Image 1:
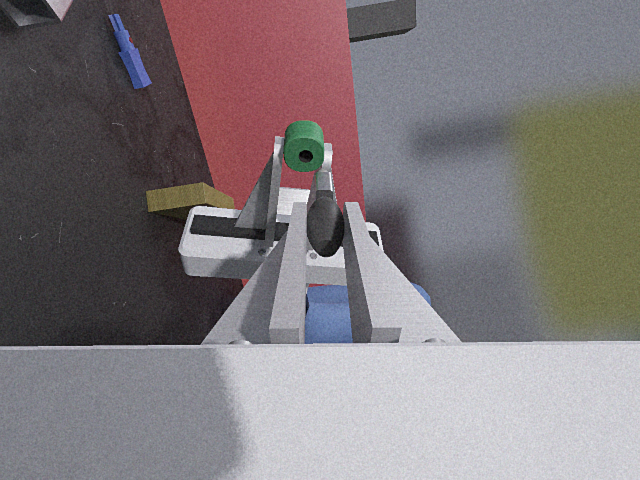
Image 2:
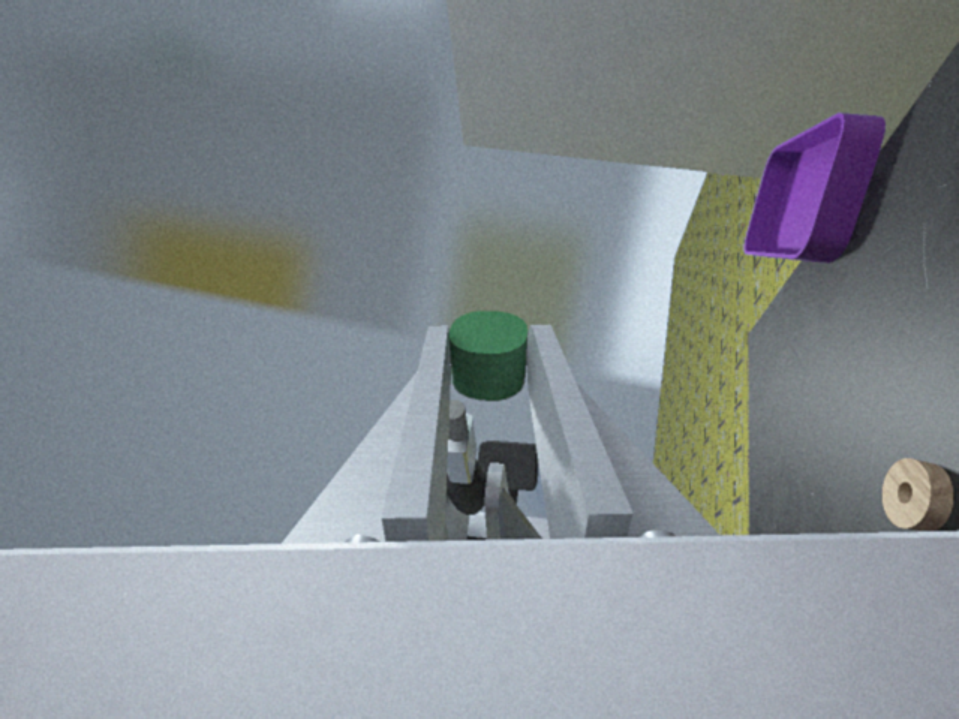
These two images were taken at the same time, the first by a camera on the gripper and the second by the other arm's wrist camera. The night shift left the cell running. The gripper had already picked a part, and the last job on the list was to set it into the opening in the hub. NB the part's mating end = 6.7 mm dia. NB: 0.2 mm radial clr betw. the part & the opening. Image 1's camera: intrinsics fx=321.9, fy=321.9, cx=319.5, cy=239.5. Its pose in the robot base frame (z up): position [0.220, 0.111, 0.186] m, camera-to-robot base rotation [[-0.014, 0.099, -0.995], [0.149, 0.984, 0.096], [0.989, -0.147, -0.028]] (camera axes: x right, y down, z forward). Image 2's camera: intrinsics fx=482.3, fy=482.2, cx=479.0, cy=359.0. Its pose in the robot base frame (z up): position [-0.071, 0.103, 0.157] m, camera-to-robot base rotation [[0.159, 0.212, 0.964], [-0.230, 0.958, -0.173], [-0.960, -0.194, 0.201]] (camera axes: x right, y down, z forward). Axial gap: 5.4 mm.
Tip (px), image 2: (453, 409)
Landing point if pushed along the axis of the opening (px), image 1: (322, 168)
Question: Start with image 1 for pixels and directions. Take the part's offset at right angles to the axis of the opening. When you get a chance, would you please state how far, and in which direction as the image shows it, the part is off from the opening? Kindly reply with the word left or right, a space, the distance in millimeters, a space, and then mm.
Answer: right 7.9 mm
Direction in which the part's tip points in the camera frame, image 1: [-0.02, -0.57, 0.82]
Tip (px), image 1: (322, 175)
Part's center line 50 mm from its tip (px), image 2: (468, 492)
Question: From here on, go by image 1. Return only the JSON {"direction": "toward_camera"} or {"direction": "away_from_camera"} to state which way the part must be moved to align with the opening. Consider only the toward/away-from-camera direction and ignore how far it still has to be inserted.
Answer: {"direction": "toward_camera"}
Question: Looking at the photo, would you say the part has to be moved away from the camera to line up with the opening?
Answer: No
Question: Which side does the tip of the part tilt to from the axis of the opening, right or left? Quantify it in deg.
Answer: Right, 1°
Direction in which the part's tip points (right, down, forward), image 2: [-0.07, -0.66, -0.75]
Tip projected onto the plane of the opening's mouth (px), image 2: (452, 394)
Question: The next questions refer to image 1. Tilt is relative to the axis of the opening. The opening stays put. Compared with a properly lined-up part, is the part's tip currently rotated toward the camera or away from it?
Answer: The tip is rotated 12° away from the camera.
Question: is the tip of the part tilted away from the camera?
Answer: yes
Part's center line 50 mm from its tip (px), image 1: (325, 231)
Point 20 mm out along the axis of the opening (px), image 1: (305, 181)
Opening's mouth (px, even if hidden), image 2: (485, 379)
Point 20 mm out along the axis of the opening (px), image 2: (486, 430)
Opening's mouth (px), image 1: (305, 156)
